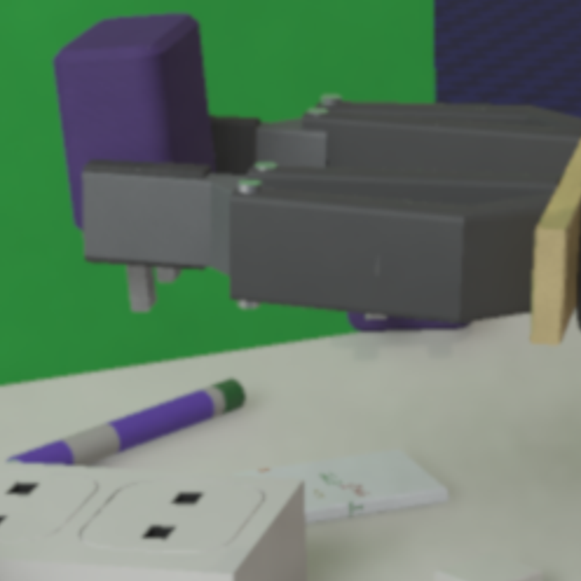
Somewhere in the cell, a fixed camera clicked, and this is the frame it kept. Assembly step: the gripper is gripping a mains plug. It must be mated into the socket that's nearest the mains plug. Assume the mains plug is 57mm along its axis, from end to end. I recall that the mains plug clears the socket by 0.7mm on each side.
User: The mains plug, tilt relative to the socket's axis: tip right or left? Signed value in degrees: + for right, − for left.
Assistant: 3
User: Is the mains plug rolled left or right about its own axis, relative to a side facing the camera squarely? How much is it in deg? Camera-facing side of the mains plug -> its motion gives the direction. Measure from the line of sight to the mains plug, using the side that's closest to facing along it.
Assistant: left, 17 degrees
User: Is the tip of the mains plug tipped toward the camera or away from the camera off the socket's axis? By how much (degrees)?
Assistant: 0 degrees
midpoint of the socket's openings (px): [173, 514]
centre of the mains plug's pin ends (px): [157, 293]
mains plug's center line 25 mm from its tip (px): [144, 180]
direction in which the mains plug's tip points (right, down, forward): [0.11, 0.91, 0.40]
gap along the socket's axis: 53 mm
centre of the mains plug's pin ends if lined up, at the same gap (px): [160, 290]
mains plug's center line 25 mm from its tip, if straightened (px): [151, 180]
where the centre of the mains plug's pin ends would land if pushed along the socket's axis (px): [170, 517]
